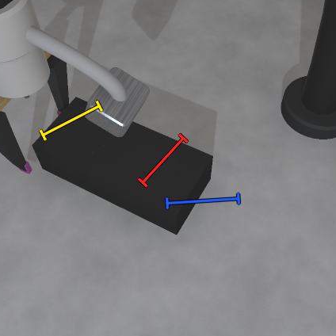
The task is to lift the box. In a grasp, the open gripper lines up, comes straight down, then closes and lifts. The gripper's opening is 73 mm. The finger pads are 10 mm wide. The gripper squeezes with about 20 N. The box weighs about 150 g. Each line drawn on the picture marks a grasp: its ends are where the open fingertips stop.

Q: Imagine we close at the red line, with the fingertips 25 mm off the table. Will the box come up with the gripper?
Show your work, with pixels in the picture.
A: Open fingertips: (142, 182) and (183, 138)
Way in: a finger hits the box at (142, 179).
Answer: No.
